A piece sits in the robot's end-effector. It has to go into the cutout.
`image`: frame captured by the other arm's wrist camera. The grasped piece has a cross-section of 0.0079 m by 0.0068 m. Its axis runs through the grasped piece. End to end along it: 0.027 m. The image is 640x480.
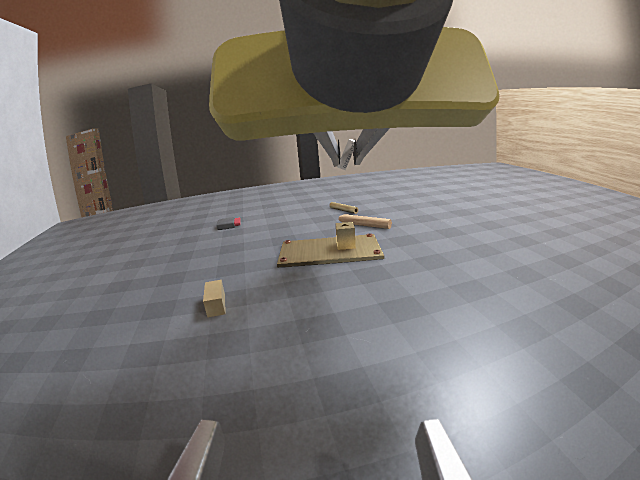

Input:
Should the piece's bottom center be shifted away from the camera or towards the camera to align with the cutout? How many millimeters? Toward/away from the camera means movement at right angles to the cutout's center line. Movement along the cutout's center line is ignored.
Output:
Hard to tell from this view: probably between 7.0 mm towards and 7.0 mm away. A closer look or another angle would help.
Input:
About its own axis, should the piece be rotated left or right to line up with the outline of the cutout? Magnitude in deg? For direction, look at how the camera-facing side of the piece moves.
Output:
Hard to tell from this view: somewhere between 44 deg left and 8 deg right. A closer look or another angle would help.
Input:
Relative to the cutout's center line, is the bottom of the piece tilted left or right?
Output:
left
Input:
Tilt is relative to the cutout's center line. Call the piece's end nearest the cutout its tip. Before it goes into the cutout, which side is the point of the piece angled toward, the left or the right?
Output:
It's angled toward the left.
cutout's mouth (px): (344, 225)
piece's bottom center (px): (341, 168)
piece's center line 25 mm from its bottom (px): (351, 142)
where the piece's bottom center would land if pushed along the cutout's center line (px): (344, 225)
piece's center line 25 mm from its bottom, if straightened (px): (338, 139)
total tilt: 27 deg
